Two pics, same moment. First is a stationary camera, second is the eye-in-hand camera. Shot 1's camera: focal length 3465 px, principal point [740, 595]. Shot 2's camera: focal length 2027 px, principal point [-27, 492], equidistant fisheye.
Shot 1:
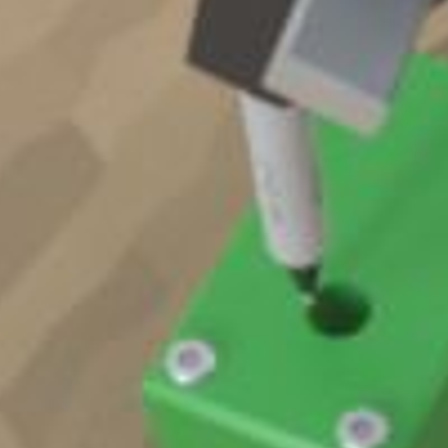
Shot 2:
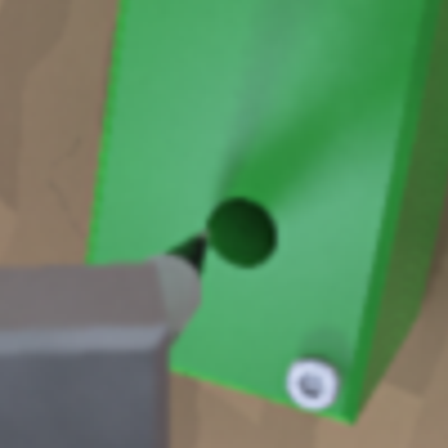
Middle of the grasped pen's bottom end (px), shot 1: [309, 303]
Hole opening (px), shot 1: [338, 310]
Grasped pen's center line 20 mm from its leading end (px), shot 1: [296, 228]
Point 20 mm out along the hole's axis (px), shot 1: [321, 230]
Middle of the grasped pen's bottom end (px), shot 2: [208, 230]
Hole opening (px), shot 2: [242, 233]
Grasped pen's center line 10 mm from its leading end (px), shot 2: [184, 263]
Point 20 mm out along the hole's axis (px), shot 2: [187, 296]
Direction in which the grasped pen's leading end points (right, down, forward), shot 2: [0.36, -0.48, 0.80]
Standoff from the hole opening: 0.2 mm
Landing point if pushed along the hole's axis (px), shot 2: [208, 229]
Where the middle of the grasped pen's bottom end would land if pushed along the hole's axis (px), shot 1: [309, 303]
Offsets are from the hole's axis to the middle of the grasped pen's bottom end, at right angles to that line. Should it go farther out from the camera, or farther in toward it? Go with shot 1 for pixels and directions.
Farther in toward the camera, 2.0 mm.
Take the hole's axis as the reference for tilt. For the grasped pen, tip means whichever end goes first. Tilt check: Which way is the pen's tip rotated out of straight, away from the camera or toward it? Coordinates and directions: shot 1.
The tip is rotated 3° away from the camera.
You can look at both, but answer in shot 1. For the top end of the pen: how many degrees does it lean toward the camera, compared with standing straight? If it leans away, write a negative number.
+3°
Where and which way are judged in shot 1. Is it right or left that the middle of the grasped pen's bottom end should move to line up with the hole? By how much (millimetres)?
Right, 3.7 mm
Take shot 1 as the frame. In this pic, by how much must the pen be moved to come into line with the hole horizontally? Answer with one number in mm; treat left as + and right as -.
-3.7 mm
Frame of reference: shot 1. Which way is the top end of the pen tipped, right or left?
It's tipped right.
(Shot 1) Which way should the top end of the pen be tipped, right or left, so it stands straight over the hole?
It should be tipped left.
